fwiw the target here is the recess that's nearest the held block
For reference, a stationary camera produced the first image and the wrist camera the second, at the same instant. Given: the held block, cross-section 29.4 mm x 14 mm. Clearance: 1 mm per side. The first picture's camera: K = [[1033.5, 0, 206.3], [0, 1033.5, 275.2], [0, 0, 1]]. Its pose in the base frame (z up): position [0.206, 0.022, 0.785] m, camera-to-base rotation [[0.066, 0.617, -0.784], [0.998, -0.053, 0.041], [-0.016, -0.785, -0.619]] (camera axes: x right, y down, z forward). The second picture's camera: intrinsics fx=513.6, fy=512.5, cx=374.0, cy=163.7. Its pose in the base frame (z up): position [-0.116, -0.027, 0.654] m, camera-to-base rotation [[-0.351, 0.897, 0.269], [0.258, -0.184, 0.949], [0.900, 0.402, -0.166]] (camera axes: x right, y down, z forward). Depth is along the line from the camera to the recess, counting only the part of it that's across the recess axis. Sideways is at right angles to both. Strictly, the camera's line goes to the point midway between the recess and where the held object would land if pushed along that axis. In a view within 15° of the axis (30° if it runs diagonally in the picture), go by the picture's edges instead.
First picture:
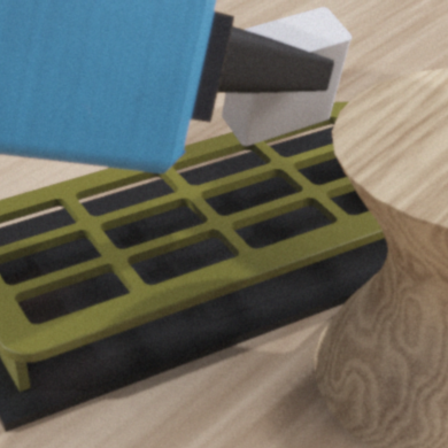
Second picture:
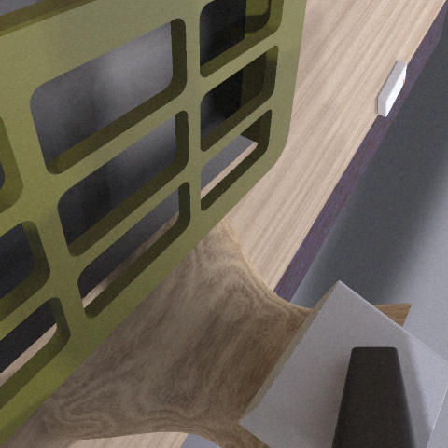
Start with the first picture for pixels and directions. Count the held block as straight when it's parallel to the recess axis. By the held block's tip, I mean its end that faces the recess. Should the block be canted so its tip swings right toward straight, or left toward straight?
Right
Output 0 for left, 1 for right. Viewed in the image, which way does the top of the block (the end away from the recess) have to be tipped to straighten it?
0
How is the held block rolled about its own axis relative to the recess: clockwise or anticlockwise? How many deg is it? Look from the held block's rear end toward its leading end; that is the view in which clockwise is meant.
Anticlockwise, 1°
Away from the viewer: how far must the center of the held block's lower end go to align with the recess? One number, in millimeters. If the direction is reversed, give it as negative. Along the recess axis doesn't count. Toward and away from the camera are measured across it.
2.3
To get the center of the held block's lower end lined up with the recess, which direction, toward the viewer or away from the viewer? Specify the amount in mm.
Away, 2.3 mm
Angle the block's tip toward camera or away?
toward
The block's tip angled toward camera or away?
away
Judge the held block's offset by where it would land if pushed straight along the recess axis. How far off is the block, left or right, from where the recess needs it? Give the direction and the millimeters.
3.5 mm left
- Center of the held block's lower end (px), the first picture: [275, 116]
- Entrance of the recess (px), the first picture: [284, 222]
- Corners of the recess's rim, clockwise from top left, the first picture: [227, 223], [312, 195], [340, 220], [253, 250]
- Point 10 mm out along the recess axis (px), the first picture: [285, 195]
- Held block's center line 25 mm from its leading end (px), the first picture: [290, 49]
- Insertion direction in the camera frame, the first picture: [0.02, 0.79, 0.62]
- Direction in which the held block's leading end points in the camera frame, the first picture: [-0.10, 0.59, 0.80]
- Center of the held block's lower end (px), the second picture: [291, 346]
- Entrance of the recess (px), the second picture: [142, 246]
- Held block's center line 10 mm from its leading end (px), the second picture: [332, 377]
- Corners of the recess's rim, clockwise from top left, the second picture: [75, 276], [189, 177], [190, 224], [88, 324]
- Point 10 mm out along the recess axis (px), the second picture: [181, 267]
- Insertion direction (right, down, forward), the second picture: [-0.90, -0.40, 0.17]
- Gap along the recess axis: 38.6 mm
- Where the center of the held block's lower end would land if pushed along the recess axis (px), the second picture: [127, 260]
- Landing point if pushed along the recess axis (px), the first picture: [272, 226]
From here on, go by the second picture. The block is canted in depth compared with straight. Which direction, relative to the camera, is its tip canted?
Toward the camera
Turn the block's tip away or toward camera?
away
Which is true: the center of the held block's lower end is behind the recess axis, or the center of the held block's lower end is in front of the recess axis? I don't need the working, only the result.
In front
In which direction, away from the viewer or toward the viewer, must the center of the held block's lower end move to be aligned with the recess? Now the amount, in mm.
Away, 1.9 mm
